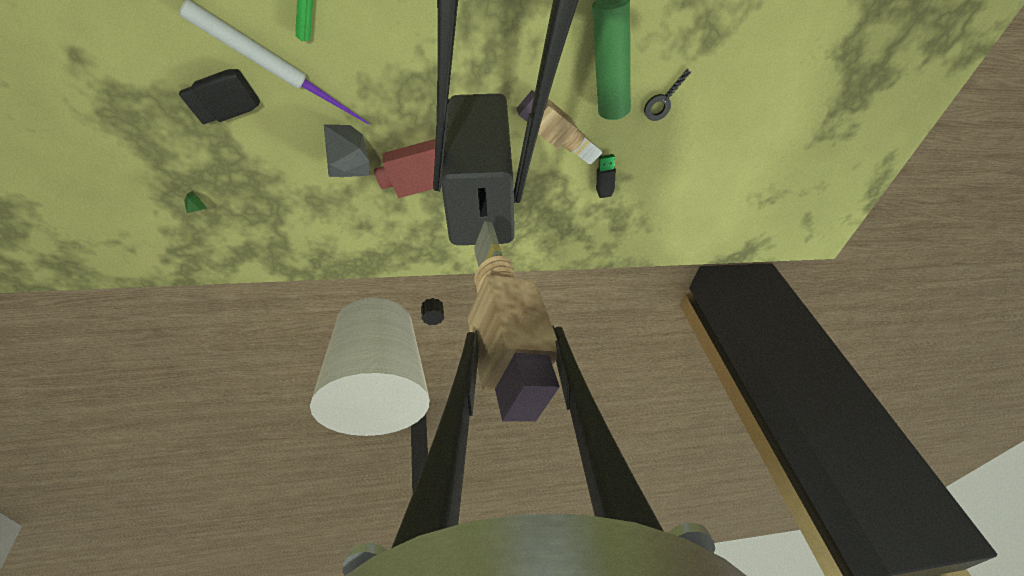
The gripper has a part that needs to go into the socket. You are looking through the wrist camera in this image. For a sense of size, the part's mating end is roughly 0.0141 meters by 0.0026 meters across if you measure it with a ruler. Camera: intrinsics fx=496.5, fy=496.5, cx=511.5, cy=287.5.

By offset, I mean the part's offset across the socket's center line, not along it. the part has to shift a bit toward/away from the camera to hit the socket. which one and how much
away, 1.6 mm
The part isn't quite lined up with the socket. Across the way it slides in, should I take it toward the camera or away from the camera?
away
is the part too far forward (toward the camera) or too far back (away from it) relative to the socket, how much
too far forward, 1.6 mm
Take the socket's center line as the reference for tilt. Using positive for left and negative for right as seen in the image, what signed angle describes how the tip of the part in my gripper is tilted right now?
10°
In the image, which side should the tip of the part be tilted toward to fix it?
Right
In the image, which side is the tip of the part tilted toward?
Left
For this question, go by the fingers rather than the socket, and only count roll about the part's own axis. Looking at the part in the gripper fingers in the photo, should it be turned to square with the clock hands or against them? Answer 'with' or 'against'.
against
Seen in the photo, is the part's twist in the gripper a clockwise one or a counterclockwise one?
It's a clockwise twist.
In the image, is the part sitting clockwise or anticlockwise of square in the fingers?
clockwise
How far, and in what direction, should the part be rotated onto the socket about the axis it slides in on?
22 degrees counterclockwise
